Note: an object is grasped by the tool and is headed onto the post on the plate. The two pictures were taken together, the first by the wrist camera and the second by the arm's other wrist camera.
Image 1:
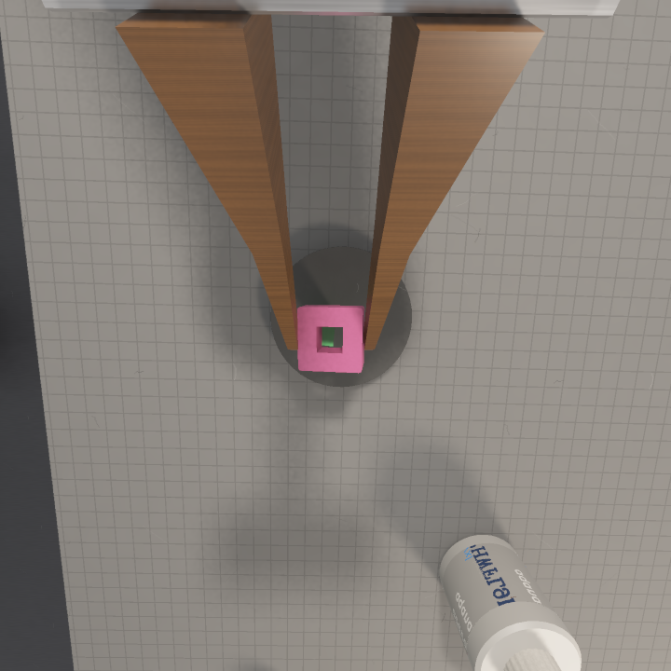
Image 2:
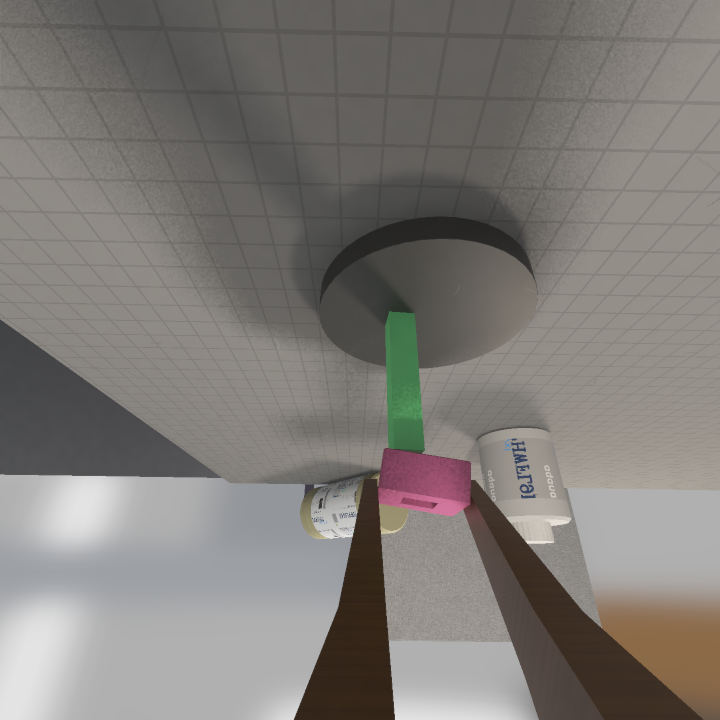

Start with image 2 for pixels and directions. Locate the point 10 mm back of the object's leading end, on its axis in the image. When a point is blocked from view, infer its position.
(418, 498)
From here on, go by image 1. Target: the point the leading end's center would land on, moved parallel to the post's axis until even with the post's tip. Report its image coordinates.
(333, 334)
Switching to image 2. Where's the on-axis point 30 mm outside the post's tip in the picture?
(411, 561)
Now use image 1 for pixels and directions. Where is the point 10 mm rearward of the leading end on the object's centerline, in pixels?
(330, 339)
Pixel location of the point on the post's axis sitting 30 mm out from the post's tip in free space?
(320, 348)
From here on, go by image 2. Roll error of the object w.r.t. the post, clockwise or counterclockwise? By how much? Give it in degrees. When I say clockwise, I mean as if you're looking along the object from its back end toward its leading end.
Counterclockwise, 6 deg
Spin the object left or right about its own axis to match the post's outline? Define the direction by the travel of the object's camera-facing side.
Right
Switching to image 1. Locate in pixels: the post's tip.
(322, 334)
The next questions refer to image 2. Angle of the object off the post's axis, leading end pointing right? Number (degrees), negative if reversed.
9
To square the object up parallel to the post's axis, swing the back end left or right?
Right
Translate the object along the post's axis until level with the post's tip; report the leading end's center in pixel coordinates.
(420, 454)
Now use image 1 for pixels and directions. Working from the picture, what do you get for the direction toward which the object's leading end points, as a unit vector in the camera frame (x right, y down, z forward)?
[0.14, -0.15, 0.98]
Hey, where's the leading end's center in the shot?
(333, 335)
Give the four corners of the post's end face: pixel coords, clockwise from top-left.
(312, 321), (335, 324), (332, 346), (310, 343)
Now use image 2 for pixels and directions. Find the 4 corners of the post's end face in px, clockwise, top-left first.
(393, 448), (424, 450), (417, 458), (388, 457)
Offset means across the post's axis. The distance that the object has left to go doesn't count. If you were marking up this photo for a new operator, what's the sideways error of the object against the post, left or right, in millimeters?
Right, 4.6 mm
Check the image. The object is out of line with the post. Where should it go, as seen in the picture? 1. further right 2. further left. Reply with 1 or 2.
2
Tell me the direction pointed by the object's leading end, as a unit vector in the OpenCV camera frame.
[0.17, -0.85, 0.49]
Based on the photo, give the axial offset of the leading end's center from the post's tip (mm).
3.6 mm
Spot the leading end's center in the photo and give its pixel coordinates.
(421, 465)
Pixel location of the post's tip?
(406, 453)
